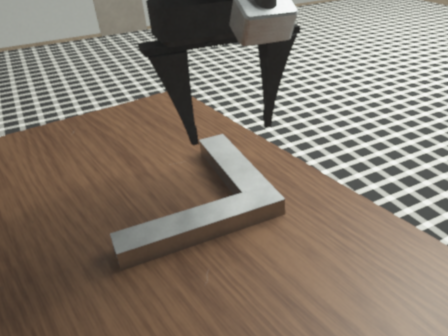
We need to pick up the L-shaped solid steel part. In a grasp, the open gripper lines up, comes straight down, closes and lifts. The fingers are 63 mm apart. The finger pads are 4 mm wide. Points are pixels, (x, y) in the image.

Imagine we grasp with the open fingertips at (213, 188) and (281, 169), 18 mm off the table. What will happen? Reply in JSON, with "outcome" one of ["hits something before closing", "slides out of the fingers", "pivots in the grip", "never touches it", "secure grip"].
{"outcome": "never touches it"}
